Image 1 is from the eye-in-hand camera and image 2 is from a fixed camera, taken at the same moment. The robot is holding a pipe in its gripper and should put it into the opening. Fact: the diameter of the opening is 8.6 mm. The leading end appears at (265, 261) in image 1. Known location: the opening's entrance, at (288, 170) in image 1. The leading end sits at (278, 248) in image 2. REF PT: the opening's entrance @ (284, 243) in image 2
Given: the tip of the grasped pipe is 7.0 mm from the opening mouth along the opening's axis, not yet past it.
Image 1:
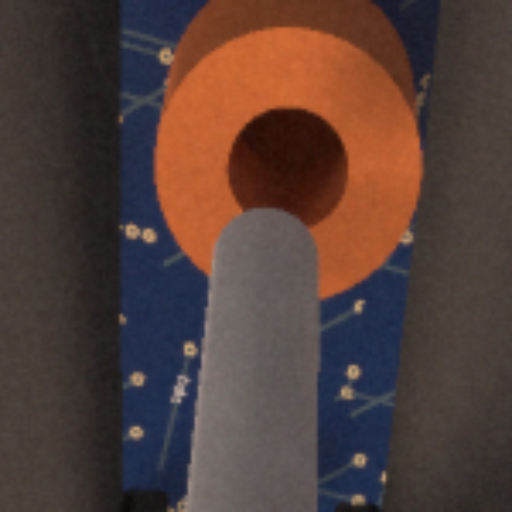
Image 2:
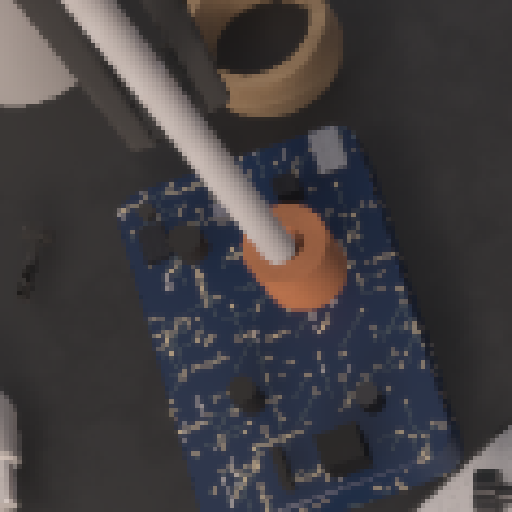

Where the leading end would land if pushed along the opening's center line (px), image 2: (288, 260)
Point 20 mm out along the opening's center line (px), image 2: (255, 205)
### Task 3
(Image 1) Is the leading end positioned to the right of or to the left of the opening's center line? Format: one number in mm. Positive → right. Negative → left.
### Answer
-1
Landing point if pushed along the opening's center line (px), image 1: (267, 228)
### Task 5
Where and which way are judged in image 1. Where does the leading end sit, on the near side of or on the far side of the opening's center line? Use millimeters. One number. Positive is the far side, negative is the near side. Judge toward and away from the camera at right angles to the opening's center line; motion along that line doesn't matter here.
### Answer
+4
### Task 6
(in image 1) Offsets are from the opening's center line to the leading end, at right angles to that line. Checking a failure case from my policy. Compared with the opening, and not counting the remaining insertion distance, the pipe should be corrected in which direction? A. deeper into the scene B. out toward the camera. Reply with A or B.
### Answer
B
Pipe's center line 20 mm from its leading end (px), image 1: (259, 370)
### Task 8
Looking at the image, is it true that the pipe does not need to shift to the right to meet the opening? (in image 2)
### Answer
Yes
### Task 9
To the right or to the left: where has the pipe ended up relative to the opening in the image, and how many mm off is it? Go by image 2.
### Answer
To the right, 1 mm
